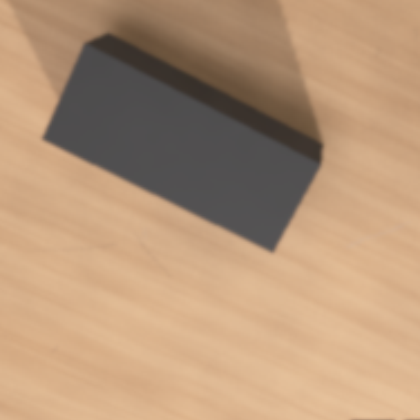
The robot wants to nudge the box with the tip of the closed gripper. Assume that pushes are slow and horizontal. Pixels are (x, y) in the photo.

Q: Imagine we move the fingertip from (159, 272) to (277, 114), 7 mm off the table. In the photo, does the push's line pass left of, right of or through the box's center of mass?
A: Right of it

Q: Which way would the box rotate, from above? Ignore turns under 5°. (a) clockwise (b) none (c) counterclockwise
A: c
